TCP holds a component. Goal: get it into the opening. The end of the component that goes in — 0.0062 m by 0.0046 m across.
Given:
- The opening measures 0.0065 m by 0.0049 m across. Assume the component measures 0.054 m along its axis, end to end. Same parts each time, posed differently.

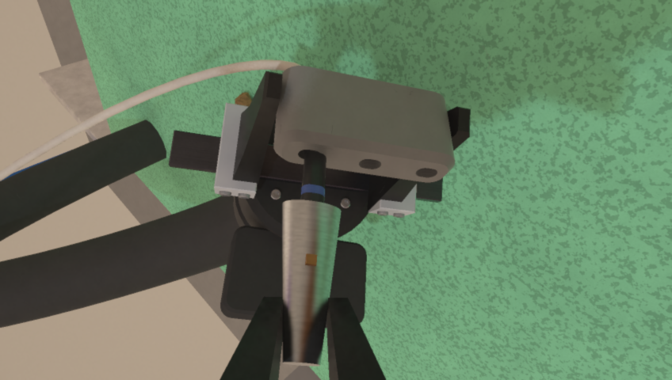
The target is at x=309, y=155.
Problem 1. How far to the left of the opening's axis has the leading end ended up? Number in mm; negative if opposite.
-2
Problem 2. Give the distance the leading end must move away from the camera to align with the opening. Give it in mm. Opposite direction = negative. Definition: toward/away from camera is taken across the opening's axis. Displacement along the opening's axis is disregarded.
0
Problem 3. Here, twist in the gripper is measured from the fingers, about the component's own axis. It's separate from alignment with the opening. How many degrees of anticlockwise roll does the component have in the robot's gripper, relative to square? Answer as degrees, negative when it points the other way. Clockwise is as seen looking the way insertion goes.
-11
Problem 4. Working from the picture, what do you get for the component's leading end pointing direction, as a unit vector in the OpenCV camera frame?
[0.04, -0.87, 0.49]
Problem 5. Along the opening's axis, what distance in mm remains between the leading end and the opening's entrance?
0 mm

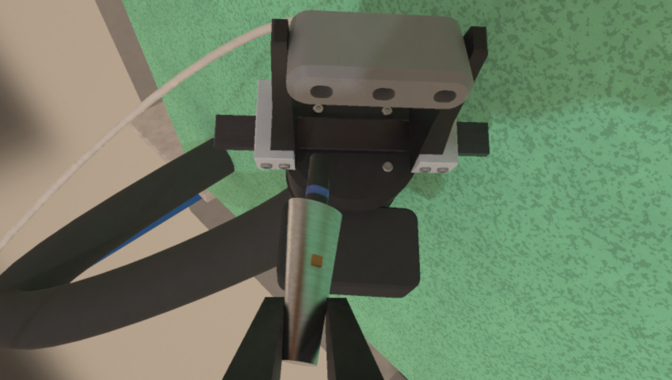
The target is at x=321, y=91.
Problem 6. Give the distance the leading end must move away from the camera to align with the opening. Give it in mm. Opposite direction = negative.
-9
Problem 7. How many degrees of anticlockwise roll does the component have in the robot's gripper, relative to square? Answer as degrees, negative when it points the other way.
-28
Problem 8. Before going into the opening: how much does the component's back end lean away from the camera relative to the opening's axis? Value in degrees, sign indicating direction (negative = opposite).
0
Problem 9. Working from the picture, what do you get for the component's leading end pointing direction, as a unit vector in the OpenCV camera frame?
[0.07, -0.86, 0.51]
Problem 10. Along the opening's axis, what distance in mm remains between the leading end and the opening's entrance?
17 mm

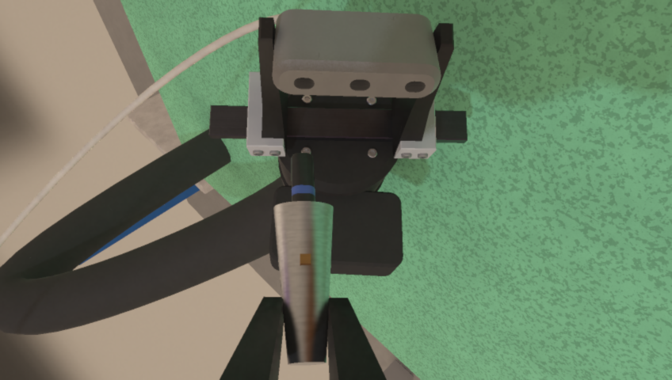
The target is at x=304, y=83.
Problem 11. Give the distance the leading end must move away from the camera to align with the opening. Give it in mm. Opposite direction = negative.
1
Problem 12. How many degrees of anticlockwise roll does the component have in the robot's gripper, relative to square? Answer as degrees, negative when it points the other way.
-2
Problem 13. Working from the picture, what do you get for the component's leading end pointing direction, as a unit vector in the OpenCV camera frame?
[-0.05, -0.87, 0.50]
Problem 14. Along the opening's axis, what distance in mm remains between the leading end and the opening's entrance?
29 mm

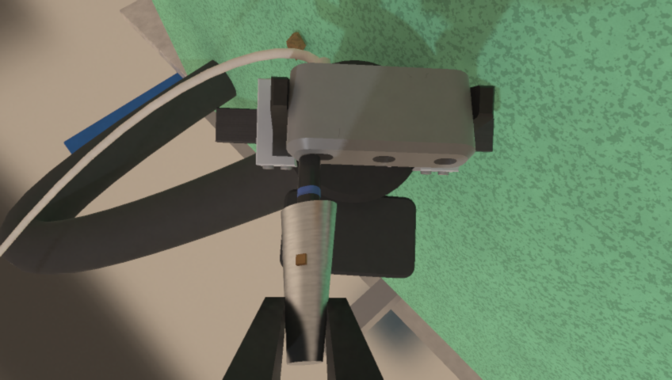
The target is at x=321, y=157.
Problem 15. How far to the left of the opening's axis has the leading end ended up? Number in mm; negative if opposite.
3
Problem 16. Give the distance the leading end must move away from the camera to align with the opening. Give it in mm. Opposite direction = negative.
0
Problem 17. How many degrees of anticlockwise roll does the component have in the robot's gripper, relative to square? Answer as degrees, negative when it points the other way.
24
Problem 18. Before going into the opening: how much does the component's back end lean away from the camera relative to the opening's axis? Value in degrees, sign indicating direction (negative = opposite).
-14
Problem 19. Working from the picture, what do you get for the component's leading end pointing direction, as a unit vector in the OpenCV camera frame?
[-0.01, -0.86, 0.51]
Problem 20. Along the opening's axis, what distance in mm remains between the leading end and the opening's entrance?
1 mm

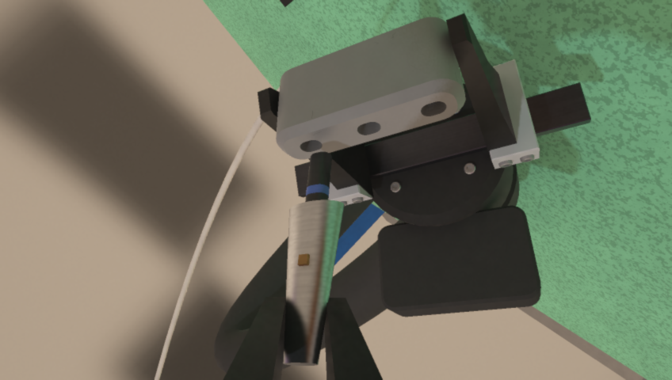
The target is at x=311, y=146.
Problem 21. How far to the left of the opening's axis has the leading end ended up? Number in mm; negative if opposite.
-3
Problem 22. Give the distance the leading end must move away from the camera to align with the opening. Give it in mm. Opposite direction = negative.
1
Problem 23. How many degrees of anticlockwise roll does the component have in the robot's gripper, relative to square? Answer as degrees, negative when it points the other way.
28
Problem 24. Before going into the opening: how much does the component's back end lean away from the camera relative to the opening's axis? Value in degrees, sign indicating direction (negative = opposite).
2
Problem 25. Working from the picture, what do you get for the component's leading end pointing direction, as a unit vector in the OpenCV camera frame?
[0.07, -0.87, 0.48]
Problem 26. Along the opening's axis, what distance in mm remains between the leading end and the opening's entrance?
5 mm

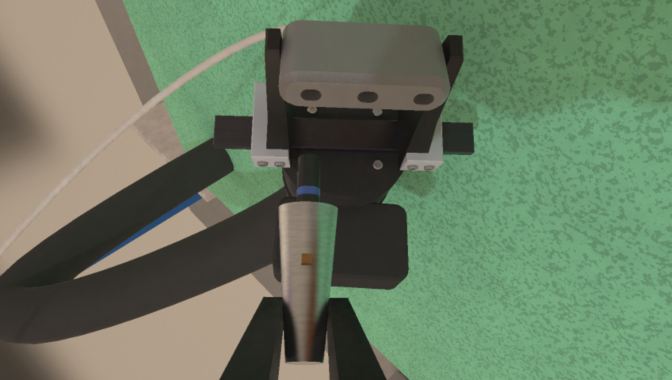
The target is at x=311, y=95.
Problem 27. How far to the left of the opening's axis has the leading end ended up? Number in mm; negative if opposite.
0
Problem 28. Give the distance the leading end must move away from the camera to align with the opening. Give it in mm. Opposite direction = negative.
0
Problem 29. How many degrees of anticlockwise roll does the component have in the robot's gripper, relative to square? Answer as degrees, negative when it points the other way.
0
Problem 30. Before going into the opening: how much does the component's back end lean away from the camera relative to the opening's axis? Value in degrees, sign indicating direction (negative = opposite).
0
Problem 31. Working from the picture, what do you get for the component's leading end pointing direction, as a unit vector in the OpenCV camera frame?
[-0.01, -0.86, 0.51]
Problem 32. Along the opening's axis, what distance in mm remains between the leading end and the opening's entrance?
24 mm

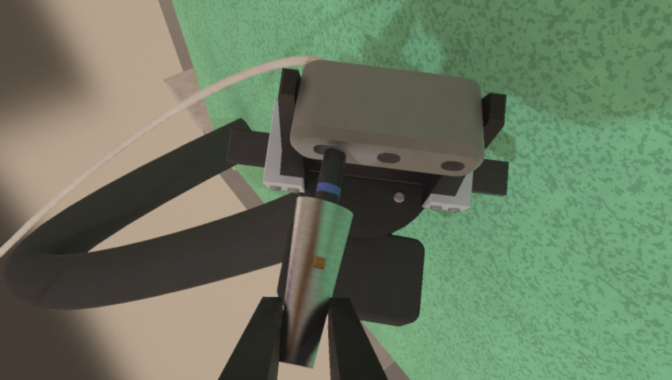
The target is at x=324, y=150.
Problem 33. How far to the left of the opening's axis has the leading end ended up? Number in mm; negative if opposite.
-3
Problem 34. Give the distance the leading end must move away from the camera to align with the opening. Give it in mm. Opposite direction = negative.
1
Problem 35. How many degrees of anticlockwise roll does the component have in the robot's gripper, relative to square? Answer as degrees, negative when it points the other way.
-20
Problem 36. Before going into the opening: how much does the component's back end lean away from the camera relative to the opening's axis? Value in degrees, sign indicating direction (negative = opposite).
2
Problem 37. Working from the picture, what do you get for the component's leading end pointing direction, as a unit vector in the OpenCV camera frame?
[0.17, -0.89, 0.42]
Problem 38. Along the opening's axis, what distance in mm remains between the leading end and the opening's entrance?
1 mm

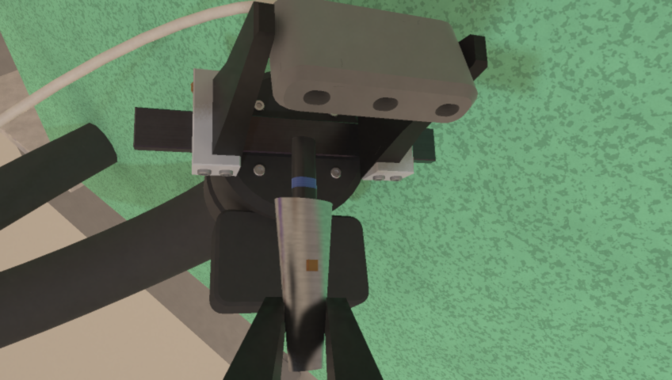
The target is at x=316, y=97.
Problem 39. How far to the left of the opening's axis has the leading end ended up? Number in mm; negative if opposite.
5
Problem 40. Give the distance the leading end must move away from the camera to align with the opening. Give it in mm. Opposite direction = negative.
-11
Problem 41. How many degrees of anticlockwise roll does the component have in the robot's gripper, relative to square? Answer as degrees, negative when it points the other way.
-29
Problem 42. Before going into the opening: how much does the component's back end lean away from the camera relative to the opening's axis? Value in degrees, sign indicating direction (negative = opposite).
15
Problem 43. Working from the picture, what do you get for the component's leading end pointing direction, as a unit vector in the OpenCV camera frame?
[-0.03, -0.97, 0.23]
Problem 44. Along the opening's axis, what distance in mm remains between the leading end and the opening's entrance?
3 mm
